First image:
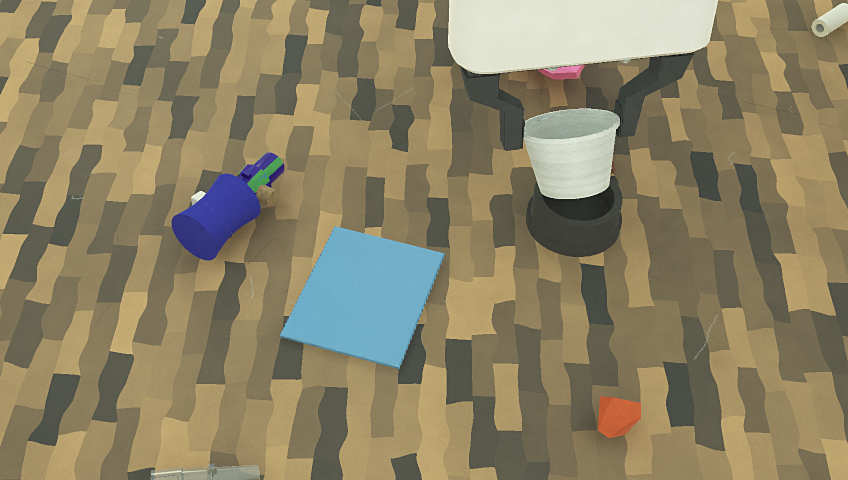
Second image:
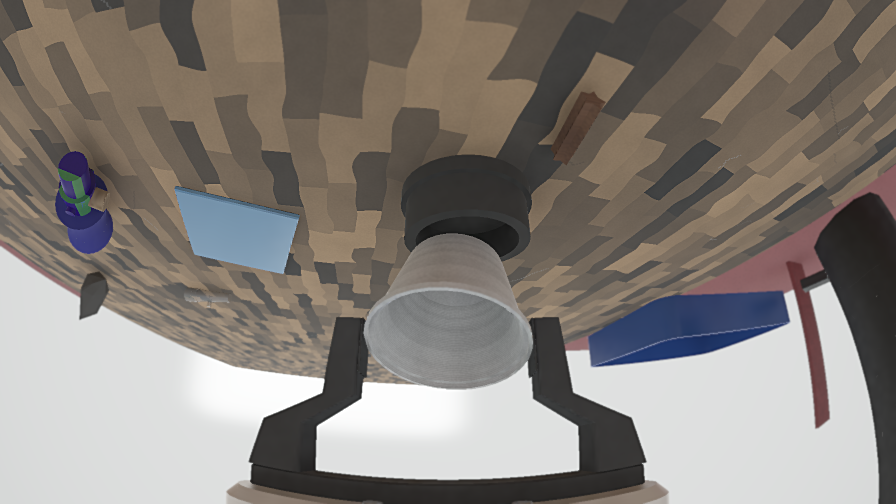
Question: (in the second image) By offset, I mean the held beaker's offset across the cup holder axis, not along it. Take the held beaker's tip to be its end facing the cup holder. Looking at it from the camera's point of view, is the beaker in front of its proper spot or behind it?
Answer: behind
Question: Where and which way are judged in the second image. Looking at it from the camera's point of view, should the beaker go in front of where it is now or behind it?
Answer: front
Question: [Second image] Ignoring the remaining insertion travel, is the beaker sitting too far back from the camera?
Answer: Yes.
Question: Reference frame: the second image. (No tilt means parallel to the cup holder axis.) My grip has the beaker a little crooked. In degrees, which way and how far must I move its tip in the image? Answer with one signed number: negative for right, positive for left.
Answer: 4°
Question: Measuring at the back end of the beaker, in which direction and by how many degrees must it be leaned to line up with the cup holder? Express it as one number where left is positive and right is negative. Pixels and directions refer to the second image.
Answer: -4°
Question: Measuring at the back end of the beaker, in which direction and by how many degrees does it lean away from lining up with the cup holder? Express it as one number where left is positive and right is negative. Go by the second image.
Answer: +4°
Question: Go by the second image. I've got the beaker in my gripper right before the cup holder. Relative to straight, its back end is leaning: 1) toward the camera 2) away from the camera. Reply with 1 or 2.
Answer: 1
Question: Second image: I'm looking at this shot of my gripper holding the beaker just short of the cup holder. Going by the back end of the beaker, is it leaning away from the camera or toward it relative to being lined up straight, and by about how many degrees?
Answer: Toward the camera, 26°
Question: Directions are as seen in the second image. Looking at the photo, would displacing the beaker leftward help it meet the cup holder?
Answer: No
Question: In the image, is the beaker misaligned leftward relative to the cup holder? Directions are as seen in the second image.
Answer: Yes
